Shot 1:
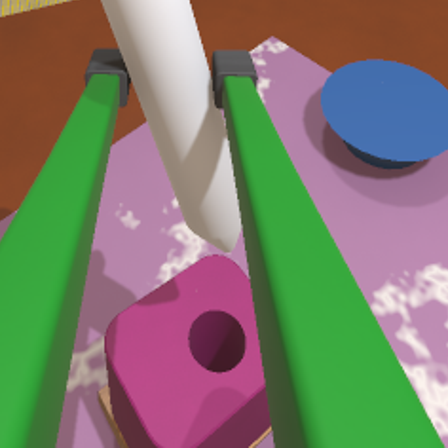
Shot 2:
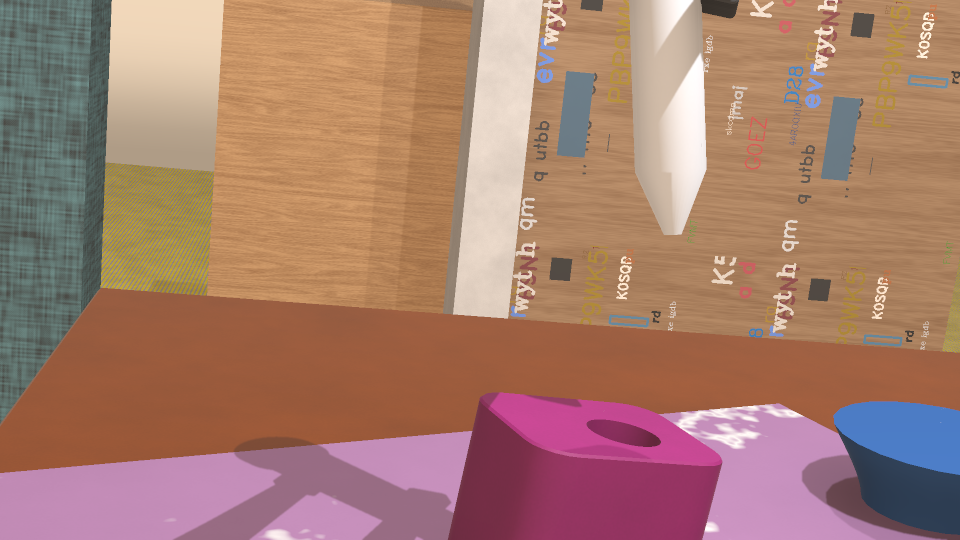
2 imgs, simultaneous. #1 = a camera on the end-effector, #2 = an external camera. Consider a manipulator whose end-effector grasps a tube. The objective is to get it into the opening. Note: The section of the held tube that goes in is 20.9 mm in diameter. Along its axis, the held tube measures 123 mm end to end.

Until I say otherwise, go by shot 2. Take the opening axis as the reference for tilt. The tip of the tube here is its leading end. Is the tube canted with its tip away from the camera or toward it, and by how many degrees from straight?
Tip toward the camera, 3.1°
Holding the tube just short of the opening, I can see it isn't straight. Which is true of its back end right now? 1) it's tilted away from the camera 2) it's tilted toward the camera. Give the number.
1
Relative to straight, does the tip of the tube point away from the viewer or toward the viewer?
toward
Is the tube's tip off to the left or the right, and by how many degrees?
The right, 15.5°
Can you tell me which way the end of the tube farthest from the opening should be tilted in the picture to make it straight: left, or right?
Right
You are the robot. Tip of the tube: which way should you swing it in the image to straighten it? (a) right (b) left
b
